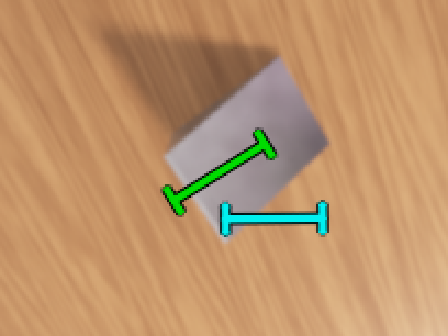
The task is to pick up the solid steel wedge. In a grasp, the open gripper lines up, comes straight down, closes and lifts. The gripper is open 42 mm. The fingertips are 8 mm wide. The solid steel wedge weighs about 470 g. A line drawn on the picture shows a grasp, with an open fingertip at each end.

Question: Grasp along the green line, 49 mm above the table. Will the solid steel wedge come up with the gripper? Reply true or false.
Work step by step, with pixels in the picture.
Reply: Open fingertips: [173, 200] and [264, 144]
Way in: clear.
Between the pads: nothing. They close 3 mm short of it.
Answer: false
